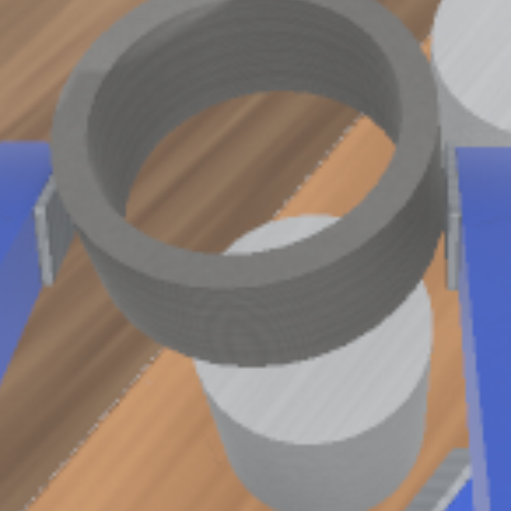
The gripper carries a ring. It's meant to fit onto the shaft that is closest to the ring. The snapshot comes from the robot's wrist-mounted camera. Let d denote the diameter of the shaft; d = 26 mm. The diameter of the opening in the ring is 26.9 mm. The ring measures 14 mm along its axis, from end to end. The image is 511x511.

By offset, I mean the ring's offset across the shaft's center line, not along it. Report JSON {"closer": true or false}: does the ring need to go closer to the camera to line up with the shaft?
{"closer": true}
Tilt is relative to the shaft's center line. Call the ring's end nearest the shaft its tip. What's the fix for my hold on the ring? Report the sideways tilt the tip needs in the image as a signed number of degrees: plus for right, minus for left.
-3°
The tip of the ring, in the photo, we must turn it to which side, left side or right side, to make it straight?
left
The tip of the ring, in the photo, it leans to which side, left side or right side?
right
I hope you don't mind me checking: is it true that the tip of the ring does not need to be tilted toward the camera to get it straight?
Yes
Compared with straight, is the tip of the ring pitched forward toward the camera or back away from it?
The tip is pitched forward toward the camera.
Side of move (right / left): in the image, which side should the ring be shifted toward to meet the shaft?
Right
